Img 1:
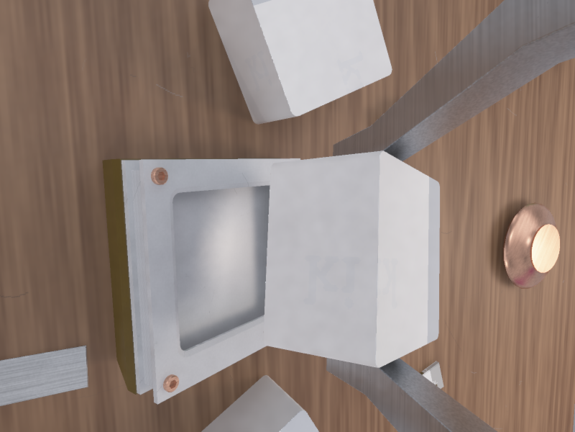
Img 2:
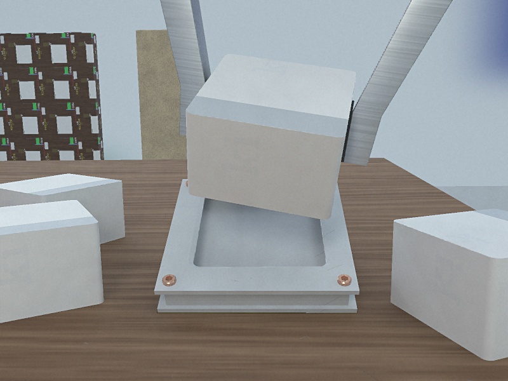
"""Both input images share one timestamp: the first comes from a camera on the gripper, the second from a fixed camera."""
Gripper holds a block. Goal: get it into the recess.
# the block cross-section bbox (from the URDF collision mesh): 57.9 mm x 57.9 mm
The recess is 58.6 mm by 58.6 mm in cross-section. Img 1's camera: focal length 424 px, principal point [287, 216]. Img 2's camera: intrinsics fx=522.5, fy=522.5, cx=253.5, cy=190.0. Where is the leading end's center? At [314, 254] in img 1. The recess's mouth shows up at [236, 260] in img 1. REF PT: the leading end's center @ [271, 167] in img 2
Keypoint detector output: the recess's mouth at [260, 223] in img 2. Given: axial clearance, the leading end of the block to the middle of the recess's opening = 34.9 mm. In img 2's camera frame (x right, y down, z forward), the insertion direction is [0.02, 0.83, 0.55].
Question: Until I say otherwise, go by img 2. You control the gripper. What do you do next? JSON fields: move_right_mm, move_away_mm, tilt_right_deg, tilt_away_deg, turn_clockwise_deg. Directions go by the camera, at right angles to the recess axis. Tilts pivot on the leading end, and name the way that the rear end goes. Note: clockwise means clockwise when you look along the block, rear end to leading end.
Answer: {"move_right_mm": -5.4, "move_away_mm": 5.7, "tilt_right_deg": -4, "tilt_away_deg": 3, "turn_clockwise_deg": -12}
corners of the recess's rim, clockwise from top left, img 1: [174, 193], [280, 184], [282, 309], [182, 354]
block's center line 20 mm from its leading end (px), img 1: [365, 256]
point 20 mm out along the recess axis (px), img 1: [274, 266]
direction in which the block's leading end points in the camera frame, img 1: [-0.82, 0.02, 0.57]
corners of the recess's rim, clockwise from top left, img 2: [205, 190], [316, 189], [327, 264], [192, 264]
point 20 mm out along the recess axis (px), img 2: [259, 189]
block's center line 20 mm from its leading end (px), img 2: [274, 127]
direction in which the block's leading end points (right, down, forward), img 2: [-0.05, 0.80, 0.60]
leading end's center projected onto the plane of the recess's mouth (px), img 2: [271, 231]
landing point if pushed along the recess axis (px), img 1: [245, 244]
